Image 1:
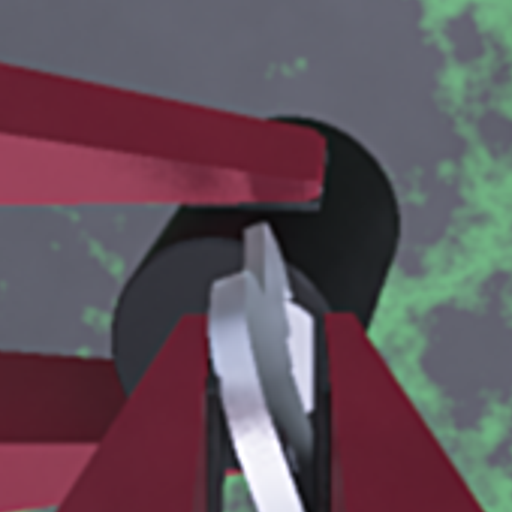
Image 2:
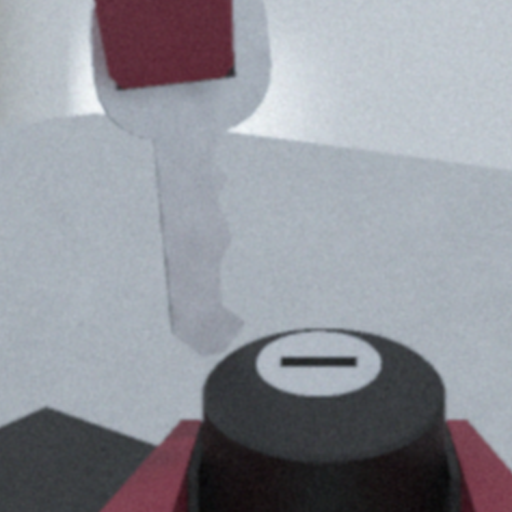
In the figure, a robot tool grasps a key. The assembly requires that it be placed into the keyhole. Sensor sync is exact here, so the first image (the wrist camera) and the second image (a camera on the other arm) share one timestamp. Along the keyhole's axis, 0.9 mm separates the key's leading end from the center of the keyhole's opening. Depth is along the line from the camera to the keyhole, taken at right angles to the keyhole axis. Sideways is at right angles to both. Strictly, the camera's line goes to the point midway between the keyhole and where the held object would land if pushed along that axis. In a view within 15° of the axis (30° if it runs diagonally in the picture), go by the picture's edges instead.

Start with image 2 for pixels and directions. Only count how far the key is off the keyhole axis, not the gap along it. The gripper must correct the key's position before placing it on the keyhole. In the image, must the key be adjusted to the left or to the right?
To the right
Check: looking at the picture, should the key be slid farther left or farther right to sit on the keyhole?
Farther right
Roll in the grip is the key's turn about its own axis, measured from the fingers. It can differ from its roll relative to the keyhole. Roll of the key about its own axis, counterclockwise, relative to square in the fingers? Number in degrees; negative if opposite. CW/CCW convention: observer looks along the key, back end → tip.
+19
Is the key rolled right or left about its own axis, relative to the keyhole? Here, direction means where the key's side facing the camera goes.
Right
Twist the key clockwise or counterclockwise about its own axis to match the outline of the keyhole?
Clockwise
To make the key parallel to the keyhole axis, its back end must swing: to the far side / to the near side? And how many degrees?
15° to the near side
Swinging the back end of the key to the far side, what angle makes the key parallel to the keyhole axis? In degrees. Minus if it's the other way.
-15
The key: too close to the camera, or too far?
Too far
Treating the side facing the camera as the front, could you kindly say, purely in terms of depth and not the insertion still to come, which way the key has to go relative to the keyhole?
Toward the front
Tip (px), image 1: (269, 253)
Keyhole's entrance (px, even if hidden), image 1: (268, 357)
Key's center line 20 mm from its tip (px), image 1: (269, 330)
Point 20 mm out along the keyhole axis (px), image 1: (218, 466)
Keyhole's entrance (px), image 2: (318, 362)
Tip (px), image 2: (211, 352)
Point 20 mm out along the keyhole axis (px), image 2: (318, 204)
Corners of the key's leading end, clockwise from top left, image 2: (198, 353), (220, 348), (224, 352), (202, 356)
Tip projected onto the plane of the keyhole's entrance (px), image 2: (211, 359)
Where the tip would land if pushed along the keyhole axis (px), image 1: (271, 249)
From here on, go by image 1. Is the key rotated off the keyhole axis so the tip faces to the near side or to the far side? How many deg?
12° to the far side
